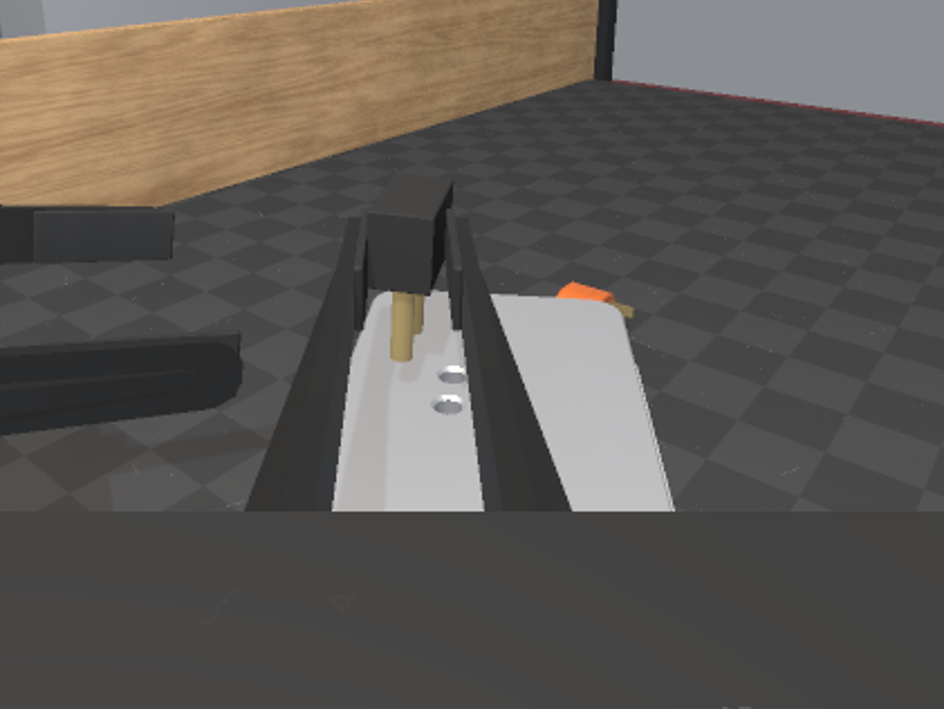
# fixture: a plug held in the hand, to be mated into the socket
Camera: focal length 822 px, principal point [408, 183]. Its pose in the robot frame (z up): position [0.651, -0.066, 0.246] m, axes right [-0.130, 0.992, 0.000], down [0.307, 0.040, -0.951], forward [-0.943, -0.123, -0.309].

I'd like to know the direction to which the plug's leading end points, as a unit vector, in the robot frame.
[0.00, -0.04, -1.00]

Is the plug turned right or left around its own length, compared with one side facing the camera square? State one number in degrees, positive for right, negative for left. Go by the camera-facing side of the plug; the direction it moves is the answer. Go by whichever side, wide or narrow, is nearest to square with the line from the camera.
-10

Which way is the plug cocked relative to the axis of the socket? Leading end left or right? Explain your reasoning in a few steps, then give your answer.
Leading end at [406, 342]
30 mm back along its center line: [412, 213]
If it were straight, that would be at [406, 212]
The difference has a component of 5.5 px right
At about 4.87 px/mm, that's 5.5 / 4.87 = 1.1 mm
Its upper end leans asin(1.1 / 30) = 2° that way, so its leading end points left
Answer: Left

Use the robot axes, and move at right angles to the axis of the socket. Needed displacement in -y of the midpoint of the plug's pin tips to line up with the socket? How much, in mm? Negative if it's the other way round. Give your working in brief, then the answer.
Move right ≈ 9.6 mm, along [-0.10, 0.99, 0.00]
Move away from the camera ≈ -0.1 mm, along [-0.99, -0.10, 0.00]
y: 9.6 × 0.99 + -0.1 × -0.1 = 9.5 mm
Answer: -9.5

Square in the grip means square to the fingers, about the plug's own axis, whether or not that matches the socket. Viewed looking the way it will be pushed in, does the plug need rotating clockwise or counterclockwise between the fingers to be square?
counterclockwise

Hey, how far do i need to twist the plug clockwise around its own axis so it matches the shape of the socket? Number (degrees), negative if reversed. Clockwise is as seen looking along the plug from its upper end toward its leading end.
-4

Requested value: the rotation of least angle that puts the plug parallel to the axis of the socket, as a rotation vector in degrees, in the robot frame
[2, 0, 0]

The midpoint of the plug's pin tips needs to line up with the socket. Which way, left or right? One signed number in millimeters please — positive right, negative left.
9.6
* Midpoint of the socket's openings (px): [450, 389]
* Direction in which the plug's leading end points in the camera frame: [-0.04, 0.95, 0.32]
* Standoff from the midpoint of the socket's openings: 11.3 mm
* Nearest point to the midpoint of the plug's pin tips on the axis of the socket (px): [451, 343]
